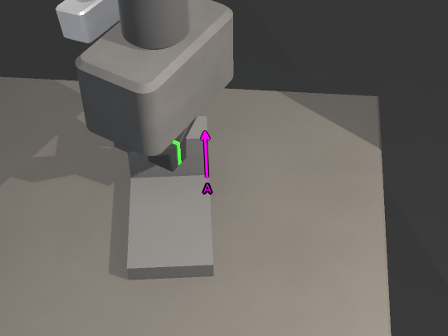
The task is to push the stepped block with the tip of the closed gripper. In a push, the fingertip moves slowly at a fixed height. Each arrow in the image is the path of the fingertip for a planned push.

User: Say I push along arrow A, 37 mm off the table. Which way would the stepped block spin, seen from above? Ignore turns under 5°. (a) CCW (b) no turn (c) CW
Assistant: a
